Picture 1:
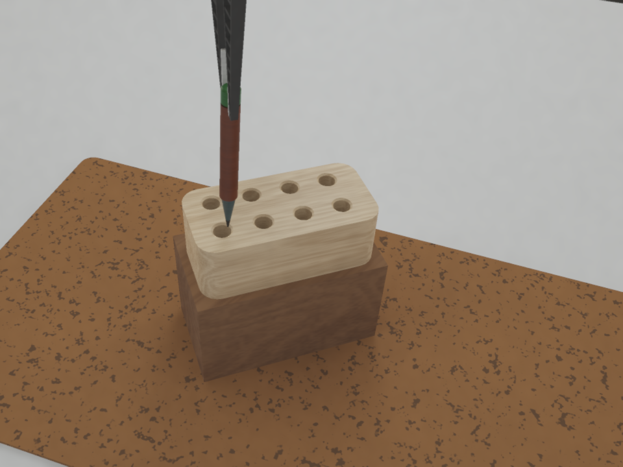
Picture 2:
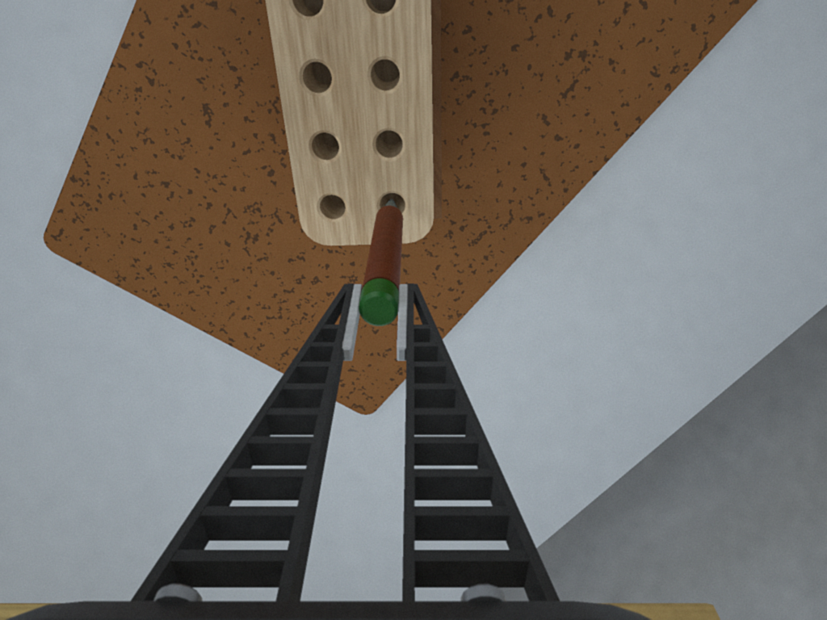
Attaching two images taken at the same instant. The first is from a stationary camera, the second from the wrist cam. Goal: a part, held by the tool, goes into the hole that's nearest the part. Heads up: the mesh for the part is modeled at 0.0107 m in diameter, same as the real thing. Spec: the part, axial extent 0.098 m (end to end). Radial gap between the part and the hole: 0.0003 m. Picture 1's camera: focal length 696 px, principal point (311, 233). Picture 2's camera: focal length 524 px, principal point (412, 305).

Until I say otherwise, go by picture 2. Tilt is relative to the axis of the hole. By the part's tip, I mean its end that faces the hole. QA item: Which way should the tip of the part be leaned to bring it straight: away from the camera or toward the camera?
The tip should be leaned 3° toward the camera.
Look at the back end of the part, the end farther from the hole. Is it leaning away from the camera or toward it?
Toward it
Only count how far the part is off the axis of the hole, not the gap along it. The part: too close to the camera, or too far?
Too close
